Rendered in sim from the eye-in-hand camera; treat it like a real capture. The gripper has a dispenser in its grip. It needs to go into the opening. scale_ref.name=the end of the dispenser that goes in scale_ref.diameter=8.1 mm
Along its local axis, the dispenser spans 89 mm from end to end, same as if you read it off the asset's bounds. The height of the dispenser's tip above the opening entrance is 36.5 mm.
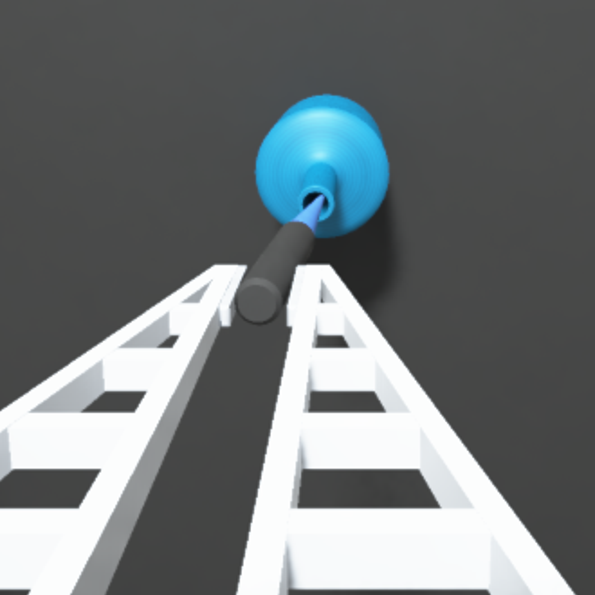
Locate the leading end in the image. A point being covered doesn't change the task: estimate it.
[321, 197]
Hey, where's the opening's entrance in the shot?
[315, 204]
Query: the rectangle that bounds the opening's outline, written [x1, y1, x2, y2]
[302, 191, 328, 217]
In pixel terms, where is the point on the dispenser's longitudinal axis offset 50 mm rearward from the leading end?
[293, 243]
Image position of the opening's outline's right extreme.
[328, 204]
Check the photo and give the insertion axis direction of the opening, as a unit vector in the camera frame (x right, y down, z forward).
[0.00, -0.18, 0.98]
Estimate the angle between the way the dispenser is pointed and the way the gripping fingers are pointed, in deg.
5°
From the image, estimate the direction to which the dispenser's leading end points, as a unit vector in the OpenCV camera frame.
[0.09, -0.17, 0.98]
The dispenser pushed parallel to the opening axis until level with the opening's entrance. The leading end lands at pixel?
[326, 174]
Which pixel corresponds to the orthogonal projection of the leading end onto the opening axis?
[309, 232]
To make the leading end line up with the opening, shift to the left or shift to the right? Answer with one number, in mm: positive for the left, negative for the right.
3.9
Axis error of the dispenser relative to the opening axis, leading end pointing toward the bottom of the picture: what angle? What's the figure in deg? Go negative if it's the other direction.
1
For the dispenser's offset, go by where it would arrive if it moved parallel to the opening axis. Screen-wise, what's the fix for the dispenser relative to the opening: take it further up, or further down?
Take it further down on the screen.
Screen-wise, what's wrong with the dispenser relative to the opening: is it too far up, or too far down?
It's too far up on the screen.
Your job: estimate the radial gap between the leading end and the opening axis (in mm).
11.8 mm
